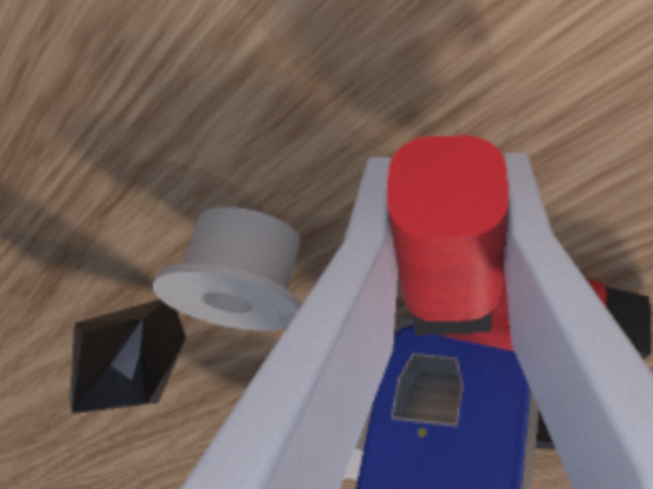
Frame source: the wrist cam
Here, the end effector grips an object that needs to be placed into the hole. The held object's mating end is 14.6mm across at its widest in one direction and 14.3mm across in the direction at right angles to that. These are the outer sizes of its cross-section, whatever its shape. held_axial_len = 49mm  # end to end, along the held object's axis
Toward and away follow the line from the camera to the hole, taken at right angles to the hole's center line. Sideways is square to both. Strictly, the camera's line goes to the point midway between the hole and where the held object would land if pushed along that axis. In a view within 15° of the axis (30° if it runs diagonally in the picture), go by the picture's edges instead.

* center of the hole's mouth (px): [429, 388]
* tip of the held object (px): [452, 297]
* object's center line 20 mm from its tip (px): [451, 257]
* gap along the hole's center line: 57.9 mm
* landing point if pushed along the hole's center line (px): [478, 389]
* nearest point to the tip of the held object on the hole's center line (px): [391, 296]
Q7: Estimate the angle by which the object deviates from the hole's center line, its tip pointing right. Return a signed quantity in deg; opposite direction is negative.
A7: -4.4
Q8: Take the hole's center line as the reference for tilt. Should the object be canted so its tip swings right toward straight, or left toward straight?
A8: Right
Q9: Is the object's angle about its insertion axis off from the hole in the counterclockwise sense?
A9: Yes.
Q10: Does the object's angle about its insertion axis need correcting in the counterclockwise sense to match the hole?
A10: No.
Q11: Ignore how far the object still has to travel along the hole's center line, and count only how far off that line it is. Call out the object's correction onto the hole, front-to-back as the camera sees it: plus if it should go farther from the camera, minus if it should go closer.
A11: +5.0 mm
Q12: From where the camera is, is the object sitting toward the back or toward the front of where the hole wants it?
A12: front
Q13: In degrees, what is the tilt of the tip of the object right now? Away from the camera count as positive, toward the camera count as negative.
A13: +3.8°
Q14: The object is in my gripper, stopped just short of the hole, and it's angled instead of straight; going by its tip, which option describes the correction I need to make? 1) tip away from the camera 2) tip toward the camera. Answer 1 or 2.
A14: 2
